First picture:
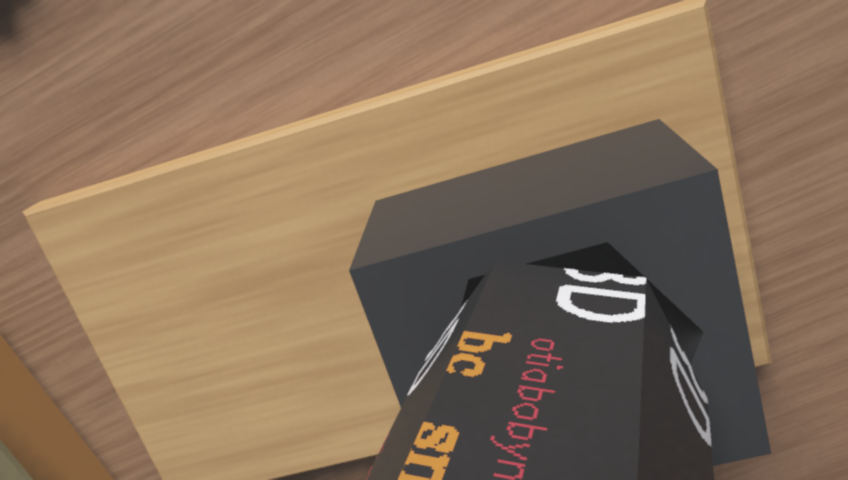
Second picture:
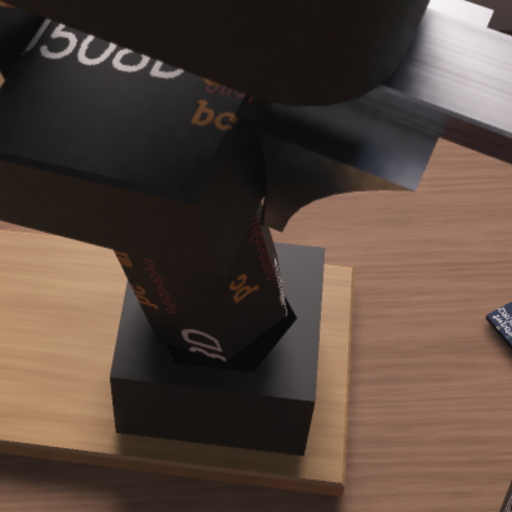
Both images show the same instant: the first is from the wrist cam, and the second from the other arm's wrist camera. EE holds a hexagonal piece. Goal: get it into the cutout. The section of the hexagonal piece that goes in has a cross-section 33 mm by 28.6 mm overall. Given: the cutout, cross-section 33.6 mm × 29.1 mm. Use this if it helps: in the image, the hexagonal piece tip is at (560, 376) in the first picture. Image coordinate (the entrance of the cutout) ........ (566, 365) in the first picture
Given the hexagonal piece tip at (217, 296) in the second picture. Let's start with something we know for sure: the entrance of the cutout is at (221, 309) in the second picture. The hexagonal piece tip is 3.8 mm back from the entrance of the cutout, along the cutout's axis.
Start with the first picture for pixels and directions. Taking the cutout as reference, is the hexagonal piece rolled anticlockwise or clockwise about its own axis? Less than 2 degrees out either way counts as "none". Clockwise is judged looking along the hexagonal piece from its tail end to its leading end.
Clockwise

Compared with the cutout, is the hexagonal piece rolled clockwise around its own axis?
Yes

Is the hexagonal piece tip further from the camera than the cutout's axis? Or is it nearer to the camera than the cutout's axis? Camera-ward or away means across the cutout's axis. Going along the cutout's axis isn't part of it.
Nearer

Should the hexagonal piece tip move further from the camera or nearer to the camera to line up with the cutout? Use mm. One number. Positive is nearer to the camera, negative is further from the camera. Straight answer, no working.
-1.0

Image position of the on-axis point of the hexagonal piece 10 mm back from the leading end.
(549, 428)

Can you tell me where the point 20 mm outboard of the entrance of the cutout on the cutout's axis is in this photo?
(591, 467)

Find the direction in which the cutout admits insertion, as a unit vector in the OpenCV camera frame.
[0.06, -0.35, 0.93]

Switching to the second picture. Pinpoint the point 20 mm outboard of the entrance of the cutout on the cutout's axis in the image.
(223, 259)

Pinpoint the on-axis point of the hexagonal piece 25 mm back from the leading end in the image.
(192, 229)

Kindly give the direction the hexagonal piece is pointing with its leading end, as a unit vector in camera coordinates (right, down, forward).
[0.26, 0.60, 0.76]

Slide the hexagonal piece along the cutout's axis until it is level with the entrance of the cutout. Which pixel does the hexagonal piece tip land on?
(217, 305)

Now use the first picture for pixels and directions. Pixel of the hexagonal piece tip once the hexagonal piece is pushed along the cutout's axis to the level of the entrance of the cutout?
(557, 359)

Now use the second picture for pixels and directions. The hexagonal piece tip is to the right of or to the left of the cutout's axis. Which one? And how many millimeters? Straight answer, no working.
Left, 0.9 mm

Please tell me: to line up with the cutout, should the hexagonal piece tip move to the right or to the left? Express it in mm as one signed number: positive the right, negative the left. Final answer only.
0.9
